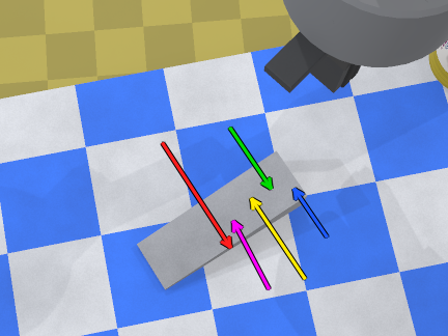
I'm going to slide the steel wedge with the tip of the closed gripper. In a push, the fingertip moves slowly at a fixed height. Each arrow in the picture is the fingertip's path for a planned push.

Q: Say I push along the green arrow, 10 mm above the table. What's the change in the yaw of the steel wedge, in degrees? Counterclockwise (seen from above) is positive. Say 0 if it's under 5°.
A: -24
